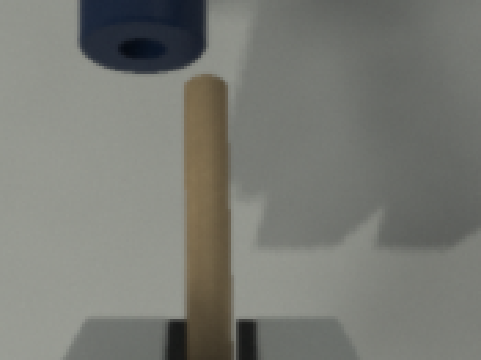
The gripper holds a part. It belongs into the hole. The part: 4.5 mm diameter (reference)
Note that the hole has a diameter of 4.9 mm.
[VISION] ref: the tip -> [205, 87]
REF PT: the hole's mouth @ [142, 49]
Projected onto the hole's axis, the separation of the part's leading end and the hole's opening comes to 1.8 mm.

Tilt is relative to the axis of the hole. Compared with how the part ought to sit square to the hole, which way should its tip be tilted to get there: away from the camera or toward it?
Toward it
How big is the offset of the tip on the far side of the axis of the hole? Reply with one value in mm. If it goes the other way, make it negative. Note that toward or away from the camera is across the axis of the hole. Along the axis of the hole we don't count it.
+5
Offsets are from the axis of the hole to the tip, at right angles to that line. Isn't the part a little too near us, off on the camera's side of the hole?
No
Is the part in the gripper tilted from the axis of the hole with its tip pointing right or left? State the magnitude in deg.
left, 0.4°
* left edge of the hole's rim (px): [117, 49]
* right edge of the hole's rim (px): [167, 49]
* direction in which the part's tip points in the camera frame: [-0.01, -0.95, 0.31]
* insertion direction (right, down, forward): [0.00, -0.99, 0.11]
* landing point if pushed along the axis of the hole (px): [205, 71]
